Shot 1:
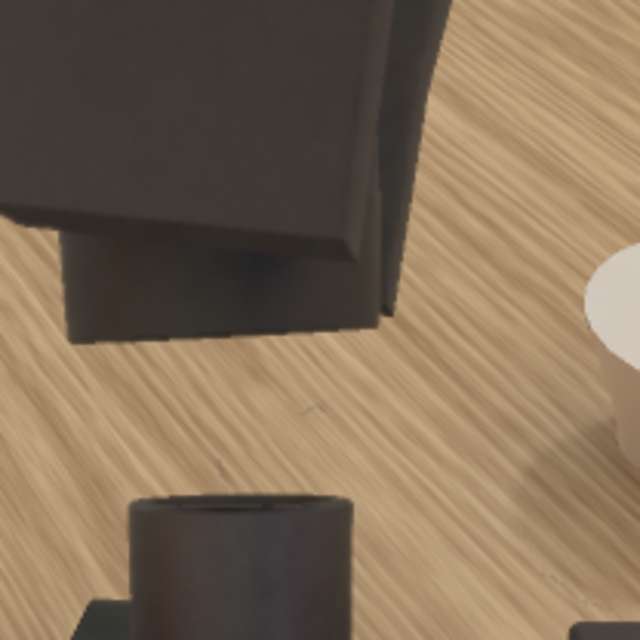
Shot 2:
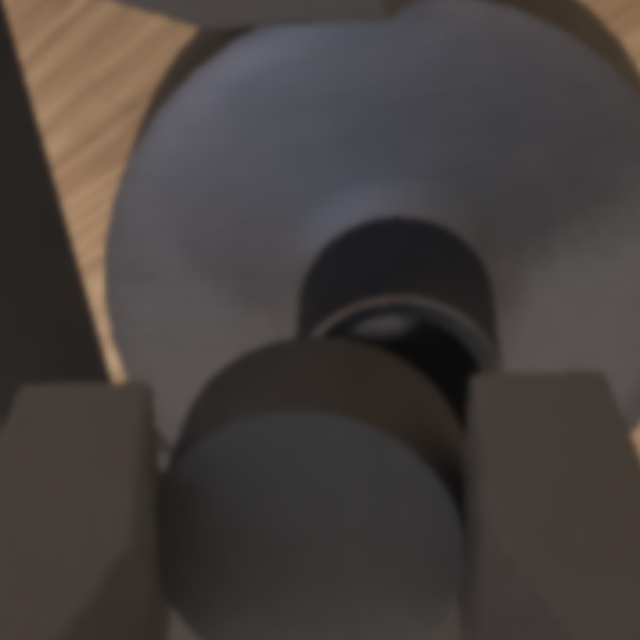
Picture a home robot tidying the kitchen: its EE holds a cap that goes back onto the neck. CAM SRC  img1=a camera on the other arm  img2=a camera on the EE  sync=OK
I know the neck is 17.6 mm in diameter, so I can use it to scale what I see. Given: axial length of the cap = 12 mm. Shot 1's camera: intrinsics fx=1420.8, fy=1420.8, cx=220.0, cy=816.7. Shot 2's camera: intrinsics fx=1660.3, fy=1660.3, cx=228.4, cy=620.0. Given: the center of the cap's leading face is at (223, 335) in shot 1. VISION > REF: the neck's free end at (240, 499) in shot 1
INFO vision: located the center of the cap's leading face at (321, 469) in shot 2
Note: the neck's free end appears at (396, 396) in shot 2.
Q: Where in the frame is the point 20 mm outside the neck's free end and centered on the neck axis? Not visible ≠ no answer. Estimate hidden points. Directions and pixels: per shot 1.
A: (237, 223)

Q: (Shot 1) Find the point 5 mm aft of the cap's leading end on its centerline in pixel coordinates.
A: (220, 261)

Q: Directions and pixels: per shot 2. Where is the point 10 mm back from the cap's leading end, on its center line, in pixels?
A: (308, 537)

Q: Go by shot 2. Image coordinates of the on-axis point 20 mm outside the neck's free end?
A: (398, 527)

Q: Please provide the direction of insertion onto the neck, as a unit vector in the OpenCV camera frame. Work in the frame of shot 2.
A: [0.08, -0.58, 0.81]

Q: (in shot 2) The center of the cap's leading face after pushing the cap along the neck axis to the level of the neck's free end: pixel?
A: (325, 396)

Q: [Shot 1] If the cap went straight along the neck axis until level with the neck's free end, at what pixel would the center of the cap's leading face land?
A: (225, 504)

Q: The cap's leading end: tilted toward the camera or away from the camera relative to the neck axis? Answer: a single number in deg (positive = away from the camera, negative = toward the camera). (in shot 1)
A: 3

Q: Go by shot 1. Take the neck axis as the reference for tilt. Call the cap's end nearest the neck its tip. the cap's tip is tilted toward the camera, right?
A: no

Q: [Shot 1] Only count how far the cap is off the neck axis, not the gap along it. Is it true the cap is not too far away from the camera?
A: Yes

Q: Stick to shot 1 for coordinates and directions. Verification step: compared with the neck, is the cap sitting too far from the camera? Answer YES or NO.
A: NO
